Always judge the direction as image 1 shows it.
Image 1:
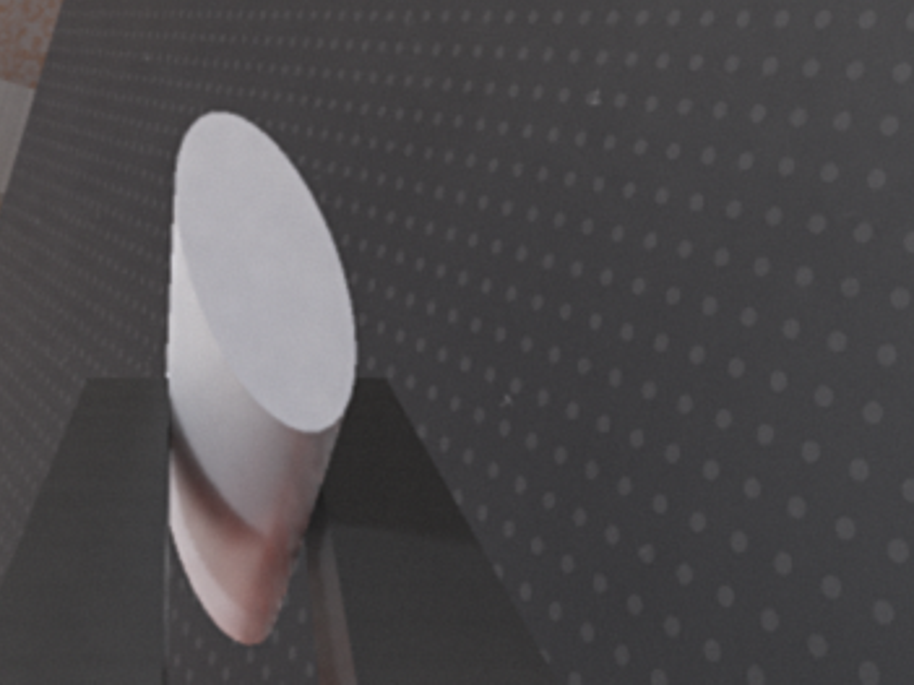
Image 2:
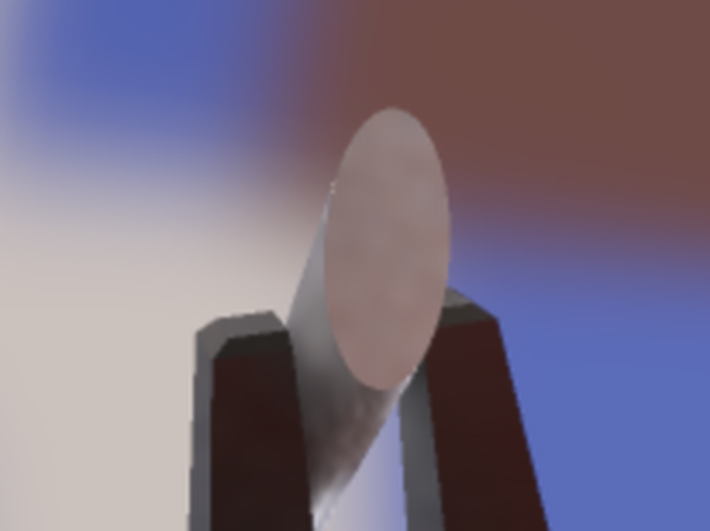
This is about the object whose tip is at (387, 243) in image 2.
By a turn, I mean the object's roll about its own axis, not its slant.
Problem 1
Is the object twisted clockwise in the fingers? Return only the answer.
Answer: No
